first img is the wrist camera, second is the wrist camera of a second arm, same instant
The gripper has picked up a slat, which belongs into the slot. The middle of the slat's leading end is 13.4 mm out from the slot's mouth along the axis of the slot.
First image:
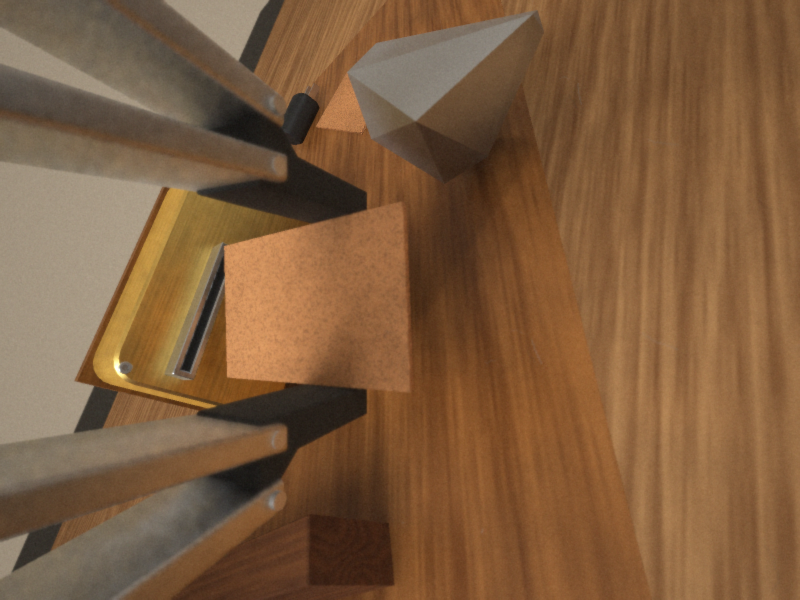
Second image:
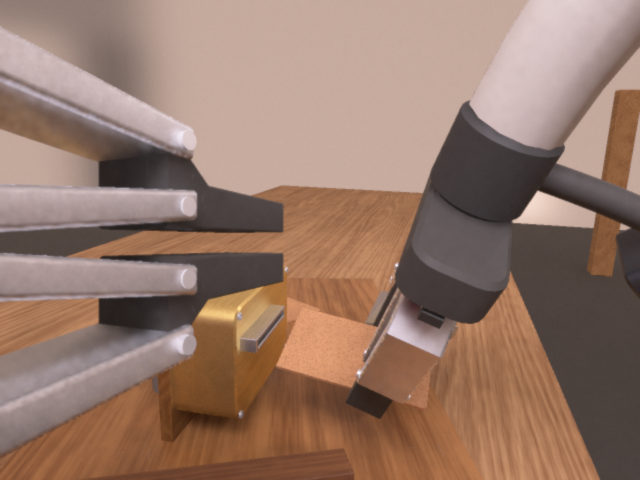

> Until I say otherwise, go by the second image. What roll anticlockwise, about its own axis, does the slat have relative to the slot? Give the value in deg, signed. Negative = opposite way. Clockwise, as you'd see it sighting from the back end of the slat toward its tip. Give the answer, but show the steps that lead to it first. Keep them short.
Across its tip, its midline runs from (276, 366) to (301, 308)
Matched to the slot, that would run from (277, 353) to (300, 320)
So it's rolled about 22° anticlockwise
=> 22

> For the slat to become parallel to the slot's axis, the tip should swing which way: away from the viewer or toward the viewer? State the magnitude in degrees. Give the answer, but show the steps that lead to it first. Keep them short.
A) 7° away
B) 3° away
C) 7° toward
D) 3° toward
If it were straight, the slat would be seen about 76° from end-on
It's seen about 79° from end-on
Its back end leans 79 - 76 = 3° away from the viewer, so its tip points toward the viewer
=> B

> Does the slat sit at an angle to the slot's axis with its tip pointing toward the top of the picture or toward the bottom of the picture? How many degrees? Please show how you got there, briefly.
Tip at (289, 335)
50 mm back along its center line: (360, 355)
If it were straight, that would be at (361, 344)
The difference has a component of 11.3 px toward the bottom of the picture
At about 1.52 px/mm, that's 11.3 / 1.52 = 7.4 mm
Its back end leans asin(7.4 / 50) = 9° that way, so its tip points toward the top of the picture
=> up, 9°
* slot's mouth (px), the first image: (209, 307)
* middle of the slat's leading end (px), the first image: (227, 311)
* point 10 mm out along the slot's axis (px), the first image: (217, 305)
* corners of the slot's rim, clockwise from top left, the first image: (226, 249), (233, 252), (190, 372), (181, 369)
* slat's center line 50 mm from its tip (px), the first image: (303, 304)
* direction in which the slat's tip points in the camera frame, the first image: [-0.78, 0.06, 0.62]
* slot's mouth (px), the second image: (272, 327)
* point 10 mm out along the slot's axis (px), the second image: (285, 329)
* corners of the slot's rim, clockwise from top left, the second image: (283, 310), (283, 315), (258, 347), (258, 342)
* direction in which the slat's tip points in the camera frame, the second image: [-0.96, -0.23, 0.18]
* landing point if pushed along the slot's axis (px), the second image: (271, 333)
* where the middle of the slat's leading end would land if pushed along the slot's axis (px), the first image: (215, 314)

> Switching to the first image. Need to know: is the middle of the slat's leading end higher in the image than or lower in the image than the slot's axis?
lower

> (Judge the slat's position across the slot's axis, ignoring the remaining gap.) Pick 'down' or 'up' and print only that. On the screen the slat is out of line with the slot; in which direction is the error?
down

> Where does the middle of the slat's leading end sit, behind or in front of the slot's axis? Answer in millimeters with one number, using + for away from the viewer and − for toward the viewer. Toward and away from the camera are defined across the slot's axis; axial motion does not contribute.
1.7

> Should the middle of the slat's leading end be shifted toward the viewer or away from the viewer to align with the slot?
toward
